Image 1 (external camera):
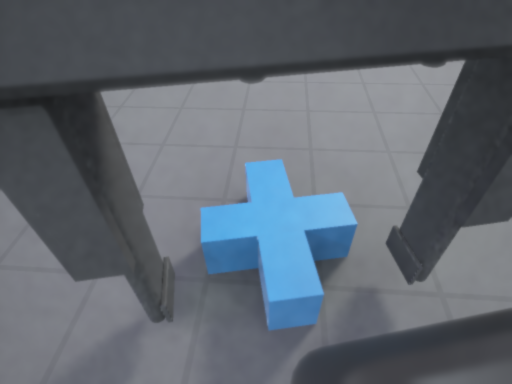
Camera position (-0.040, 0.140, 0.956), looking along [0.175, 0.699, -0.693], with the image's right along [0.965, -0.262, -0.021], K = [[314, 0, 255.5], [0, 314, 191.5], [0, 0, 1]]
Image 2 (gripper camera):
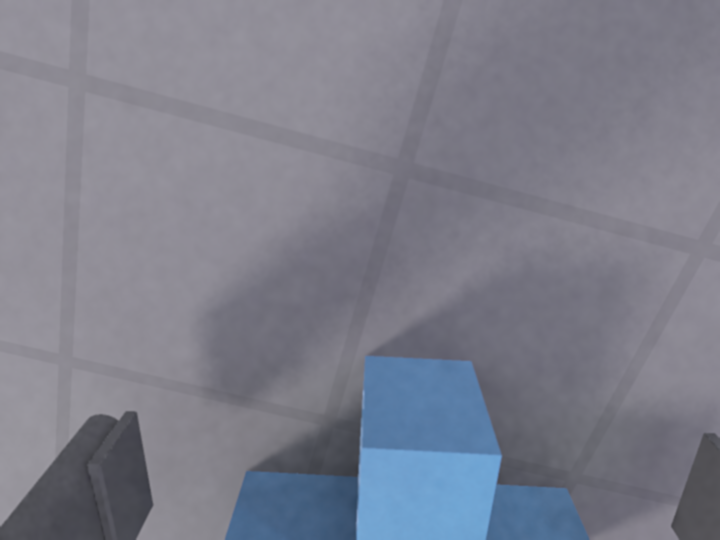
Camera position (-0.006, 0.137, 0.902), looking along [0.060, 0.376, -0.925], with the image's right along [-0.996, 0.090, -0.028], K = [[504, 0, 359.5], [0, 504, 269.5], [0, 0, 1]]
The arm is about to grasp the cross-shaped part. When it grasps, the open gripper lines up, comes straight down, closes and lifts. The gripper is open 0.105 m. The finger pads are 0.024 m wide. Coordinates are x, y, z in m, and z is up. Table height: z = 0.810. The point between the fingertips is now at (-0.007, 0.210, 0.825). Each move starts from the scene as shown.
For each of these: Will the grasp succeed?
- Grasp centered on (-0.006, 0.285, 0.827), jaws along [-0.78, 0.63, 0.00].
No
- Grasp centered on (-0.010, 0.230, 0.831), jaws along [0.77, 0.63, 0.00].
Yes
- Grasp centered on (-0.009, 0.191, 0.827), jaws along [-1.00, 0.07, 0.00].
Yes
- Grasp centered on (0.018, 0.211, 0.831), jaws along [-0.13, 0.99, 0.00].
No
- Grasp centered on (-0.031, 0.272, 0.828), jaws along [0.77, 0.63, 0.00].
No
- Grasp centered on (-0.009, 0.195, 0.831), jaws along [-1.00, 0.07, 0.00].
Yes
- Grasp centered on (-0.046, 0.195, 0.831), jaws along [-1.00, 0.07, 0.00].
No
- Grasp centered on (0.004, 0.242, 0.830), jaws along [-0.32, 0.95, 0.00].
Yes
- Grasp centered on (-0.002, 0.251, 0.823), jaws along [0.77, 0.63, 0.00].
Yes
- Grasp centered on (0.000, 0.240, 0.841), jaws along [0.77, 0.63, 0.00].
No
